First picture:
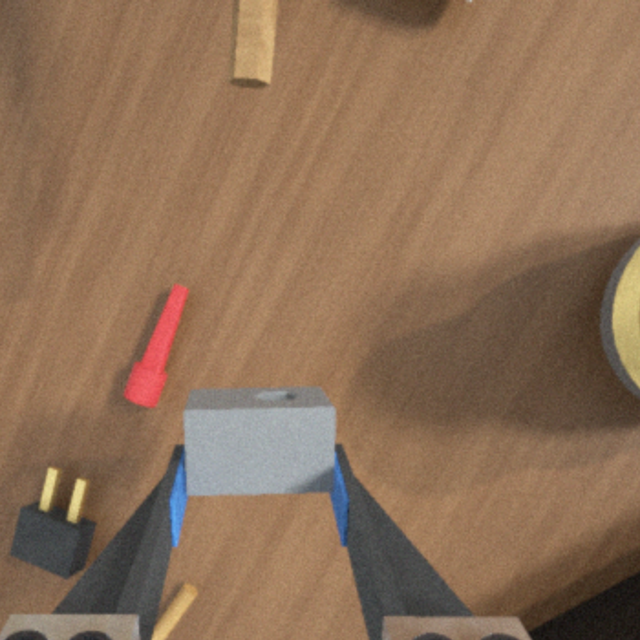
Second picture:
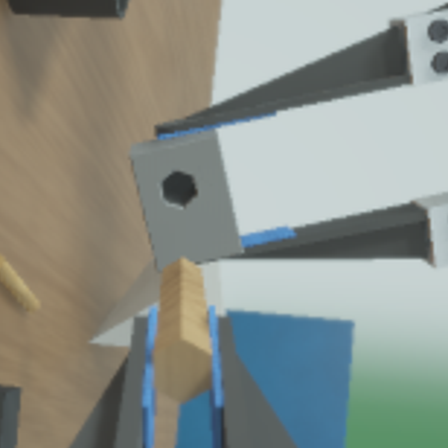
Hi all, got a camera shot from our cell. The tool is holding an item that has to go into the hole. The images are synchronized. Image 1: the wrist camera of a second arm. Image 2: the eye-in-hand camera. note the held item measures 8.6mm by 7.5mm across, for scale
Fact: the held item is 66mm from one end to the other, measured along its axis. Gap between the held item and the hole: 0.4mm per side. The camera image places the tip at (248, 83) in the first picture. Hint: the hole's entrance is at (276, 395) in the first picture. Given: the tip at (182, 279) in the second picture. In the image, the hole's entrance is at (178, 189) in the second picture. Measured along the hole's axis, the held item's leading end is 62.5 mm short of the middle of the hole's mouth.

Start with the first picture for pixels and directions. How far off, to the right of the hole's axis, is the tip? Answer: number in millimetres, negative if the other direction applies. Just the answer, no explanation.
-5
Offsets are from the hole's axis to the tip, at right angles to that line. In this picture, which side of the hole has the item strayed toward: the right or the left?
It has strayed toward the left.
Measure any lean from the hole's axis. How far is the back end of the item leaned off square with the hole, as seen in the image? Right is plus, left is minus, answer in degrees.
6.1°
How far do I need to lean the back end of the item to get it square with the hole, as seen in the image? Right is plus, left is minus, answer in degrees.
-6.1°
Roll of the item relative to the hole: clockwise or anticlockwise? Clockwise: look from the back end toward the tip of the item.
clockwise
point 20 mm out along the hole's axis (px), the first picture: (276, 303)
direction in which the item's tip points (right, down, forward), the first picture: [-0.08, 0.96, 0.27]
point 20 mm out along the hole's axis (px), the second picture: (179, 206)
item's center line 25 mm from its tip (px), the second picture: (182, 305)
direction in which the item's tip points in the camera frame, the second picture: [0.03, -0.18, 0.98]
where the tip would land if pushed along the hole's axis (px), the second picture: (179, 210)
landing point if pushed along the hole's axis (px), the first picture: (253, 395)
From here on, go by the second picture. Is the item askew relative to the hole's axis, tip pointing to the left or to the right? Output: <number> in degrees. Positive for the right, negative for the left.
0.6
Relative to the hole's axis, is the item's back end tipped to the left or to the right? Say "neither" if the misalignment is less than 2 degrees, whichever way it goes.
neither
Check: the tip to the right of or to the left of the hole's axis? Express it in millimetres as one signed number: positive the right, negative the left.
0
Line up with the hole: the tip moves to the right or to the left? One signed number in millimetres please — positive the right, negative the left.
0
